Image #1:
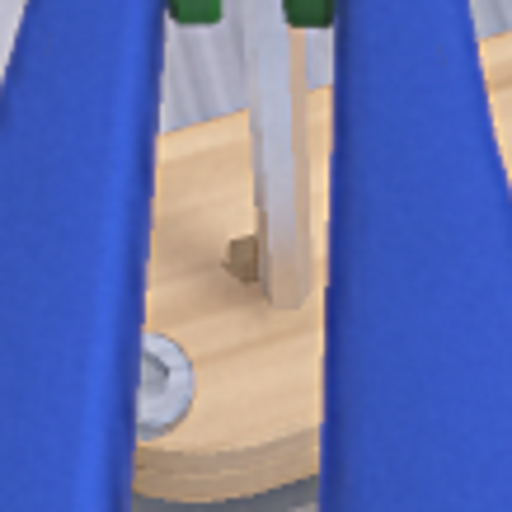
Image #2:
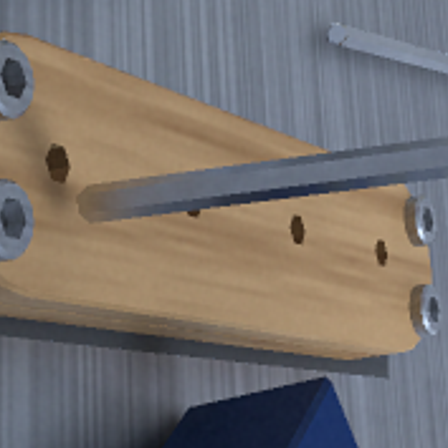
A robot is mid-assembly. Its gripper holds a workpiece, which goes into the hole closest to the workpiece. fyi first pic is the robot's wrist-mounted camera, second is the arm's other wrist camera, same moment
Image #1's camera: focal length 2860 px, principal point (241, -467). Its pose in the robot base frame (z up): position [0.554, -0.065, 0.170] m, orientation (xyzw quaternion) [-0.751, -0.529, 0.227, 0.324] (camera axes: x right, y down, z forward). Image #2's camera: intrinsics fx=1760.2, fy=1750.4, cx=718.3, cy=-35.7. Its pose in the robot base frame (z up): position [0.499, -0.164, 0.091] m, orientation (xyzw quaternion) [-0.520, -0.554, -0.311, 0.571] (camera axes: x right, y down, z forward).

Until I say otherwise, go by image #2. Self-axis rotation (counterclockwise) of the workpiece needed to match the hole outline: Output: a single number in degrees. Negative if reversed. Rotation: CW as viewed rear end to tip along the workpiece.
+23
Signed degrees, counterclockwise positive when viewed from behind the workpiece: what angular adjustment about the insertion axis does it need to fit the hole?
+23
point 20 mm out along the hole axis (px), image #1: (261, 96)
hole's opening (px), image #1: (250, 259)
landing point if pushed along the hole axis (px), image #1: (285, 305)
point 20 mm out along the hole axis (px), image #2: (271, 127)
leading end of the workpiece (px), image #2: (87, 204)
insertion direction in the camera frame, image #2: [-0.97, 0.17, 0.18]
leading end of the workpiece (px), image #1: (286, 289)
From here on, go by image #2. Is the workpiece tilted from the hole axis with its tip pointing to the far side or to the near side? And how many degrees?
5° to the far side
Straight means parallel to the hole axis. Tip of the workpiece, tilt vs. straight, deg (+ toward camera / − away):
-5°
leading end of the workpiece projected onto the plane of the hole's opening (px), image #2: (64, 208)
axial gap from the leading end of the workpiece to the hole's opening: 2.1 mm
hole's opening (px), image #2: (58, 163)
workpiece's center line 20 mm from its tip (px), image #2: (293, 177)
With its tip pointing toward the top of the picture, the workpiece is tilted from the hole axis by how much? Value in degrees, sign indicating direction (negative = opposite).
+1
